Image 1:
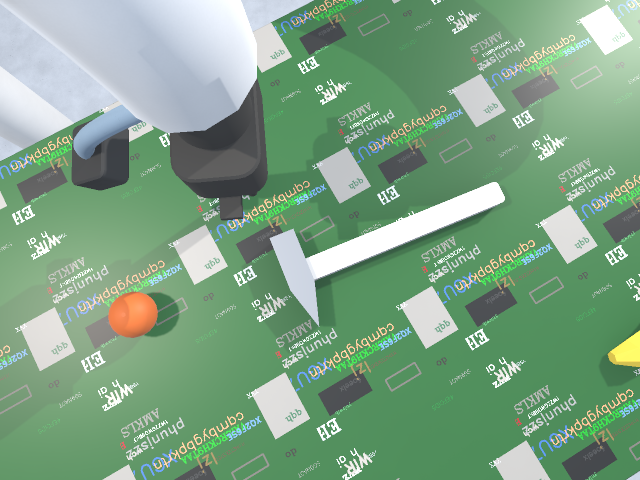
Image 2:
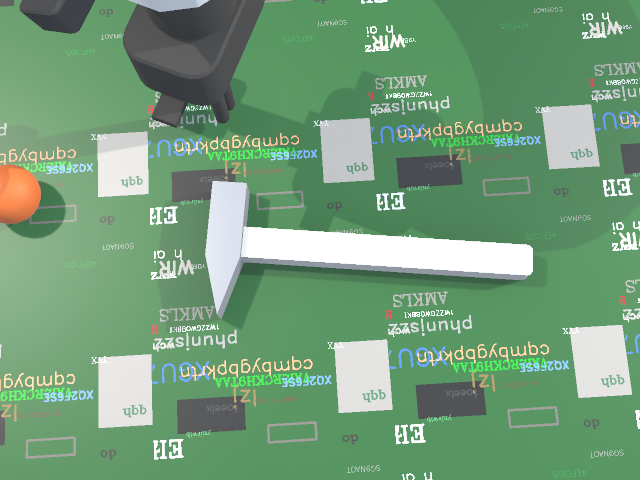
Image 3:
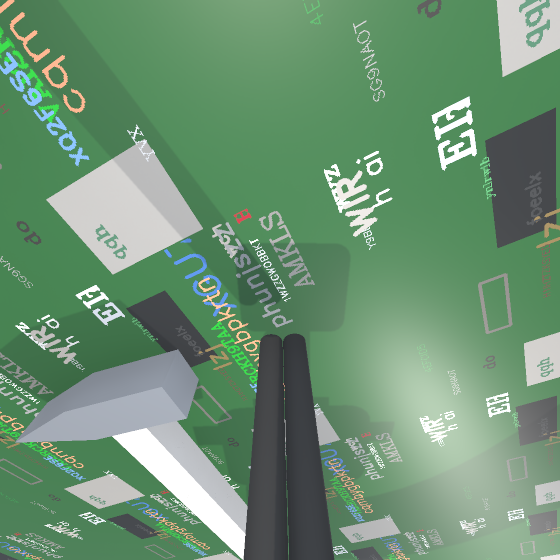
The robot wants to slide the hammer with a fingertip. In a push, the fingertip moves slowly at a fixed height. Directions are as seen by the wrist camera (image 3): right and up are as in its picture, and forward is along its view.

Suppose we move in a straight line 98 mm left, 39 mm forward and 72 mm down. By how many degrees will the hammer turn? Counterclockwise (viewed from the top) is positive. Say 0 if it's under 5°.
-30
